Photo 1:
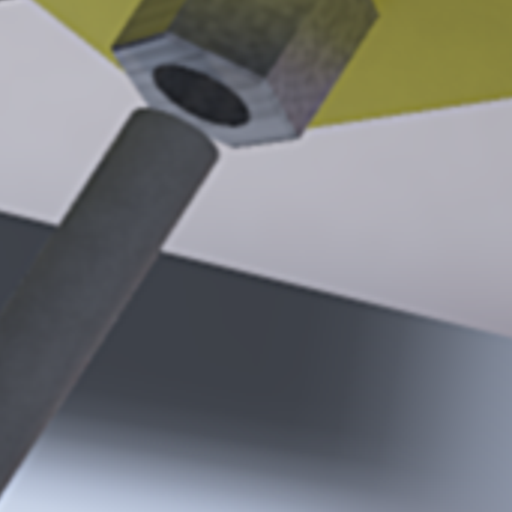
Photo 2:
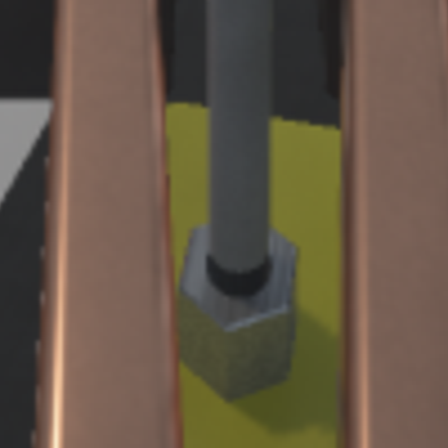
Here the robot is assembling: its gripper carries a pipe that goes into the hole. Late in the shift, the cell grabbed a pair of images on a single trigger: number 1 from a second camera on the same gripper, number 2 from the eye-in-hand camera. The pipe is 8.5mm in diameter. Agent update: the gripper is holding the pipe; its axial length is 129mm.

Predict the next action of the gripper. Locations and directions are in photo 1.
It's lined up and straight, so push it straight in.
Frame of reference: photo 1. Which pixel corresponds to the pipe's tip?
(174, 136)
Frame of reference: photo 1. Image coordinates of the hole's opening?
(200, 96)
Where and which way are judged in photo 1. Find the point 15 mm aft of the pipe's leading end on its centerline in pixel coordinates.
(82, 277)
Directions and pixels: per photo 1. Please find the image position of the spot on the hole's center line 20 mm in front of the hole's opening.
(78, 284)
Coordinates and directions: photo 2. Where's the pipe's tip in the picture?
(239, 242)
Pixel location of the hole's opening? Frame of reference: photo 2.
(238, 265)
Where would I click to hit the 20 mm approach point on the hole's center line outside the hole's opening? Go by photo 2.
(239, 153)
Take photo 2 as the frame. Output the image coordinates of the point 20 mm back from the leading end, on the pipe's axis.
(239, 129)
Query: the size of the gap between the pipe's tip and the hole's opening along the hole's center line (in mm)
4.3 mm
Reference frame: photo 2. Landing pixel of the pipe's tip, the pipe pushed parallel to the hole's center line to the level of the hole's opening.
(238, 266)
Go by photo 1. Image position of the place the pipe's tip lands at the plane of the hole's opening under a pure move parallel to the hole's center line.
(200, 96)
